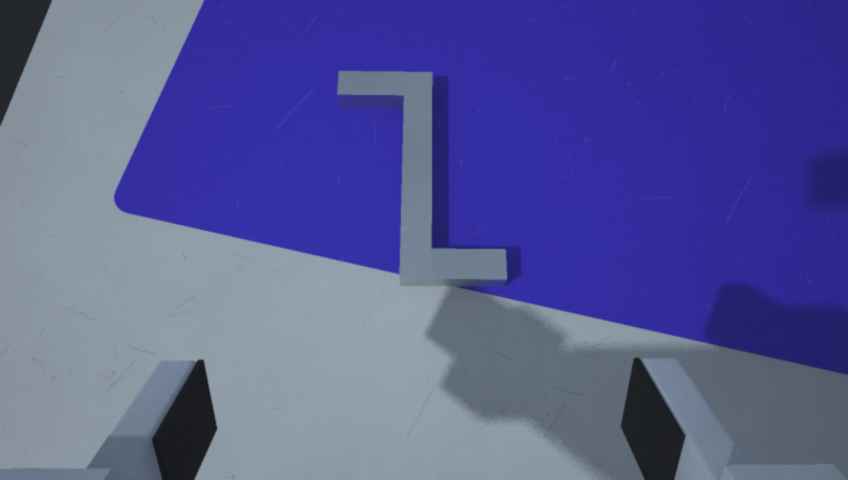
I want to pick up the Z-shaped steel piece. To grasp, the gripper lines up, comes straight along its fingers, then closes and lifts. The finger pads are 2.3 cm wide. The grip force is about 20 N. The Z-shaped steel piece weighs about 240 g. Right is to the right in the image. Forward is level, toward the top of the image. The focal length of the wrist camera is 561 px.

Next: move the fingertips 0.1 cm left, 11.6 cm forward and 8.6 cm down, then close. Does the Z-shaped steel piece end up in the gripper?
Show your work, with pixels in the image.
Open fingertips: (305, 158) and (532, 158)
Their height above the table: 1.5 cm
Way in: clear.
The fingers overlap it by 0.8 cm from their tips.
Width at the pads: 1.3 cm
Once gripped, the pads press on it head-on.
Weight: about 240 g
Center of mass: (417, 173)
The pads can hold that.
Answer: Yes

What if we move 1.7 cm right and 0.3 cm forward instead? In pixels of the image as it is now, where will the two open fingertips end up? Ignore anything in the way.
(278, 381) and (689, 379)

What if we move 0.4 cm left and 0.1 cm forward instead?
(195, 392) and (610, 390)
